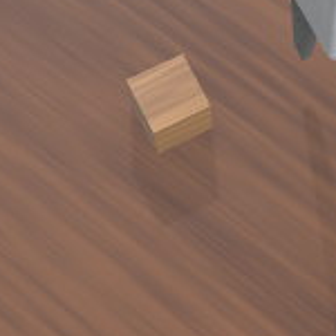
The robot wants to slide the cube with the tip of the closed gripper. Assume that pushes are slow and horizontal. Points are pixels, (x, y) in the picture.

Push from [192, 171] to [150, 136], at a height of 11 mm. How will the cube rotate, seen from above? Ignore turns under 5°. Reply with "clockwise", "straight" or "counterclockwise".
clockwise
